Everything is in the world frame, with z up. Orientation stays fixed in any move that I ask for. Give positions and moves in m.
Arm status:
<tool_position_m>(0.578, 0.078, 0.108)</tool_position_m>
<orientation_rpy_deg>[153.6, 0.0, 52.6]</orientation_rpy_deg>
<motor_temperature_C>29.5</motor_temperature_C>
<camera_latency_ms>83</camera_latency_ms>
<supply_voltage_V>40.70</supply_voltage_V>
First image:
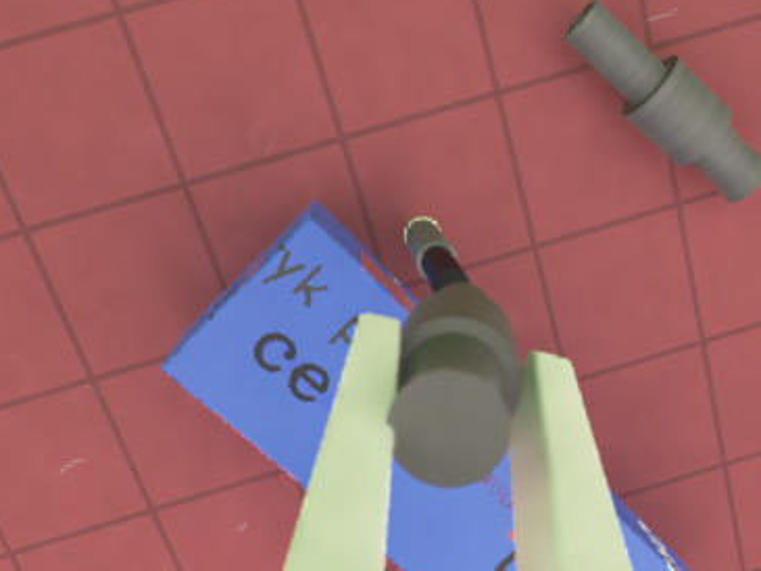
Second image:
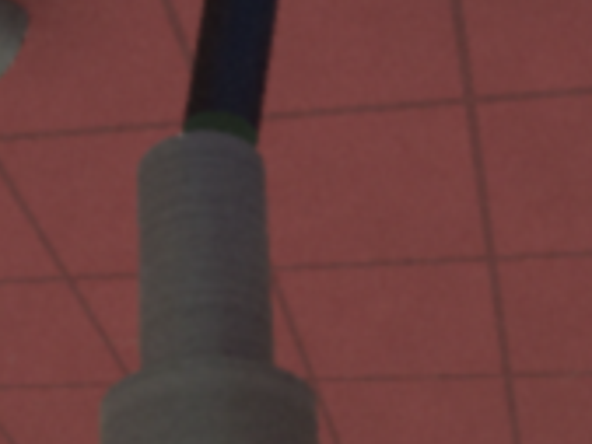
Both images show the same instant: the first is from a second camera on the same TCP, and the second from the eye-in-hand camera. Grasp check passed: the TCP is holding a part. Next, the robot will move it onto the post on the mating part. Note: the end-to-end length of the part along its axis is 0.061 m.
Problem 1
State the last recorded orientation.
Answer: [153.6, 0.0, 52.6]
